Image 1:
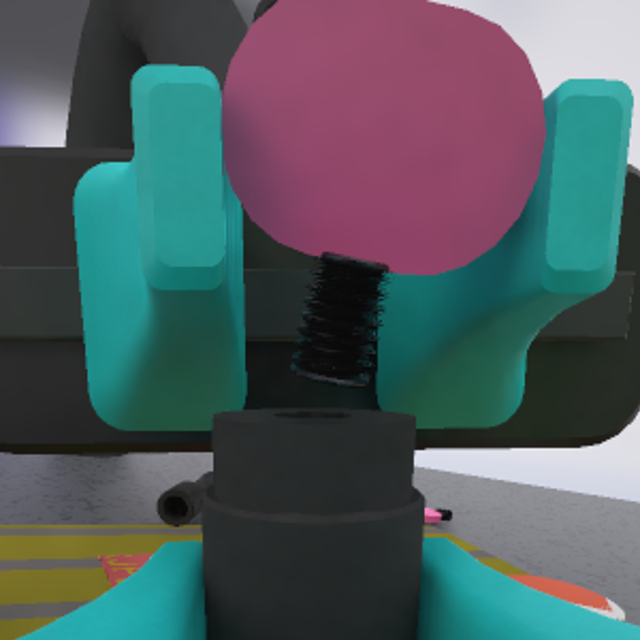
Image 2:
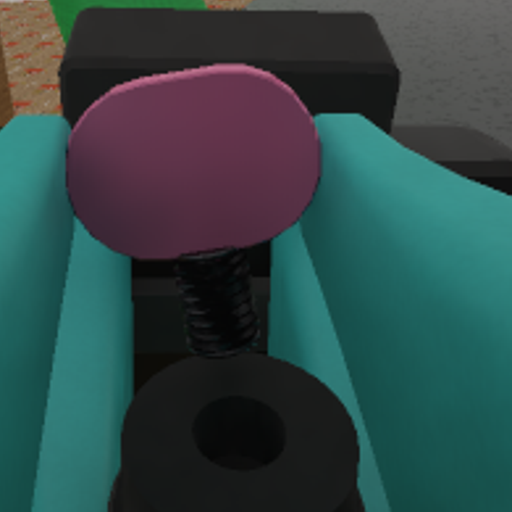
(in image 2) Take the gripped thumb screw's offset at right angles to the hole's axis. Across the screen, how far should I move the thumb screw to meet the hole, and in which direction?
2 mm to the right

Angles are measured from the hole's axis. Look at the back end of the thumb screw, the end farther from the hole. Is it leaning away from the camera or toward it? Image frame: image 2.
Away

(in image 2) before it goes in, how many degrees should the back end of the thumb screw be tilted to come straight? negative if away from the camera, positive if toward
+10°

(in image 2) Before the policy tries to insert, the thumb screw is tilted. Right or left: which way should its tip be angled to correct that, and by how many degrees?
Left, 11 degrees

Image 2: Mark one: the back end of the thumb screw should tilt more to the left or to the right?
right

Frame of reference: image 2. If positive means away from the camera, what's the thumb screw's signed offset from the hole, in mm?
+8 mm
